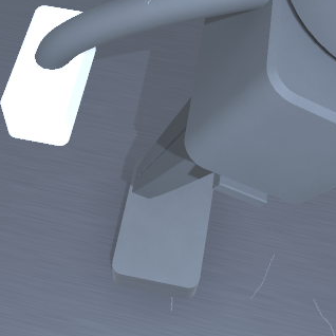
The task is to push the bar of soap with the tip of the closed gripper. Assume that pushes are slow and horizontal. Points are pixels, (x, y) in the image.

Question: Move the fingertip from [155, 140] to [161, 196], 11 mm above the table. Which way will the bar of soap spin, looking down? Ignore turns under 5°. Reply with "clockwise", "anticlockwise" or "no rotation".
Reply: no rotation
